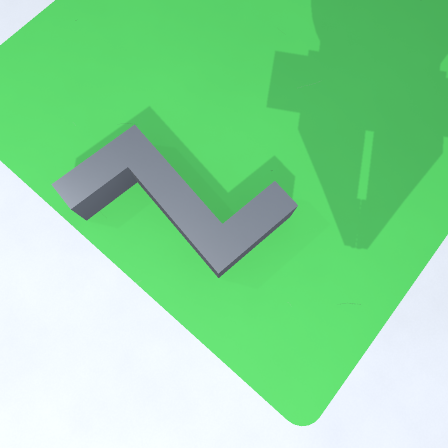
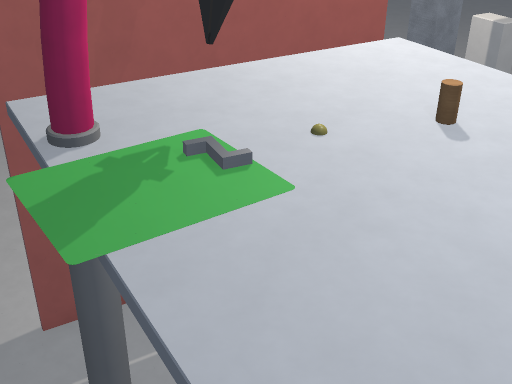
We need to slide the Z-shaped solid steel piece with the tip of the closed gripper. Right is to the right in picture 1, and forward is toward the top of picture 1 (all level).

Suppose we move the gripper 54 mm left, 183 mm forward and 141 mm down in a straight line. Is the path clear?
No.
